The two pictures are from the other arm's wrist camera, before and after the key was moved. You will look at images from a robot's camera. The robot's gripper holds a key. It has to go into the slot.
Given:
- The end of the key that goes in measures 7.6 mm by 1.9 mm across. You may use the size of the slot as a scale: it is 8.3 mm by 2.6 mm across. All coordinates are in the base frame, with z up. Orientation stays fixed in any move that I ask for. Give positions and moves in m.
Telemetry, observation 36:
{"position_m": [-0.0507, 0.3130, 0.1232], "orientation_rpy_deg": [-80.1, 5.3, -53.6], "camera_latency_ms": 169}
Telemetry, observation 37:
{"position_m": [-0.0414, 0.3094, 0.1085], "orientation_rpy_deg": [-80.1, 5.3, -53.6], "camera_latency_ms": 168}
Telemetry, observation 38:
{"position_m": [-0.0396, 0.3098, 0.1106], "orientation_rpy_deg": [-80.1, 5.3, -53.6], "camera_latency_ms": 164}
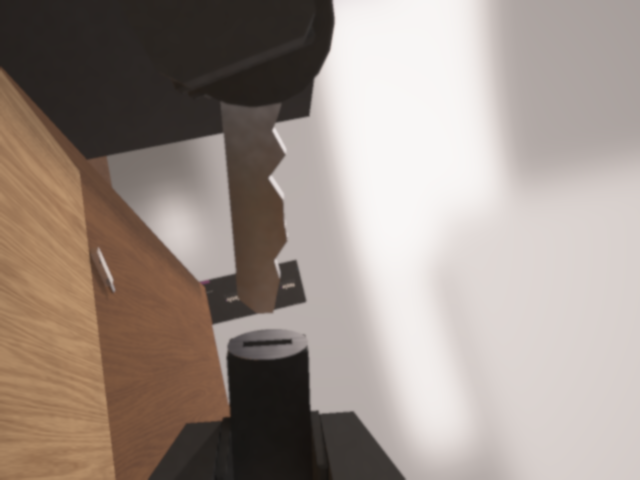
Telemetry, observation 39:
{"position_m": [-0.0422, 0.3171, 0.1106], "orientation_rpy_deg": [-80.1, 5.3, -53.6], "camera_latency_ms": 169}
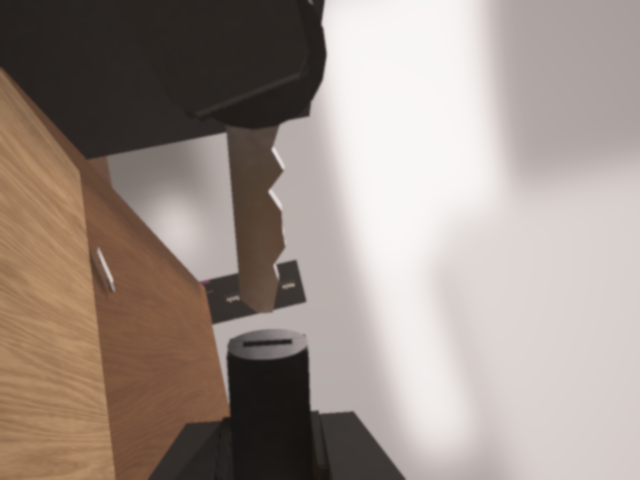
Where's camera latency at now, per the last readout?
169 ms
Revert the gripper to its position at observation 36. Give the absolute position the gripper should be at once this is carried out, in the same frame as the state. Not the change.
[-0.0507, 0.3130, 0.1232]
